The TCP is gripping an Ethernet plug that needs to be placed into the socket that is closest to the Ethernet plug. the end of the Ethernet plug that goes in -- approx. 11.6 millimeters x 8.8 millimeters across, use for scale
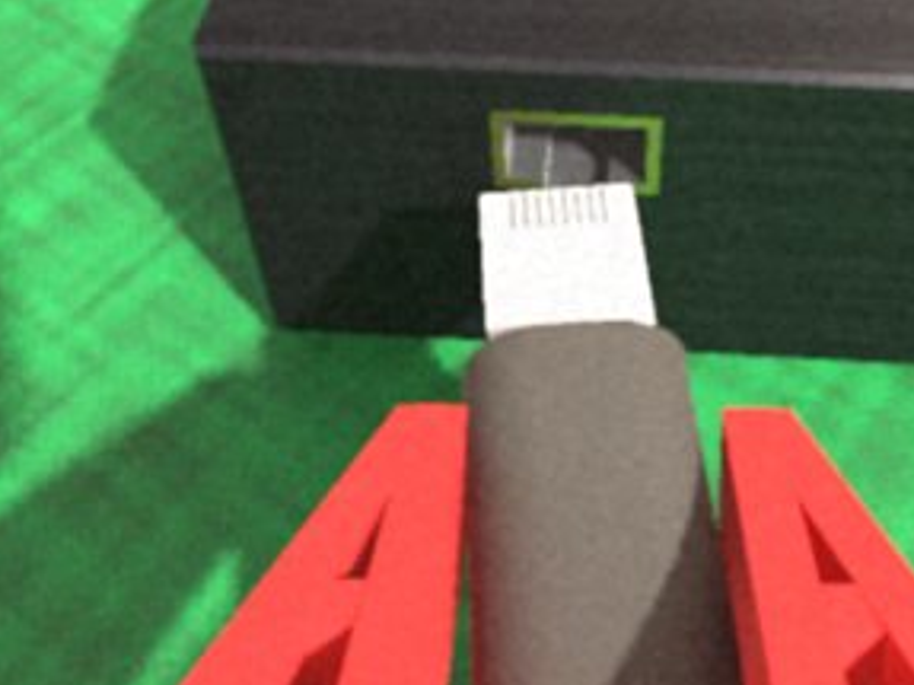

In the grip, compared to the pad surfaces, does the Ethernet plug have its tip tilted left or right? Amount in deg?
left, 6°
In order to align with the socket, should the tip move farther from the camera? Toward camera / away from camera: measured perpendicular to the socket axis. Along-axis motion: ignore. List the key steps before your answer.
Tip at (556, 216), socket at (575, 153)
Gap along the axis ≈ 9.6 mm
Pushed straight in, it lands at (565, 129)
Its miss has a component of 22.7 px closer to the camera
Scale that way ≈ 8.06 px/mm
Offset = 22.7 / 8.06 = 2.8 mm
=> yes
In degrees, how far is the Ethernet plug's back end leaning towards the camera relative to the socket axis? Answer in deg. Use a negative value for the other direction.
2
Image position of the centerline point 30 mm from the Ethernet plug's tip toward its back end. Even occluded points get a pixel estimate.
(595, 577)
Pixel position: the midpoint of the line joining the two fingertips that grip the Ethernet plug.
(594, 465)
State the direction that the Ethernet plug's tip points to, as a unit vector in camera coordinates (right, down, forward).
[-0.10, -0.68, 0.73]
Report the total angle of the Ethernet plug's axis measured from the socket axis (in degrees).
10°
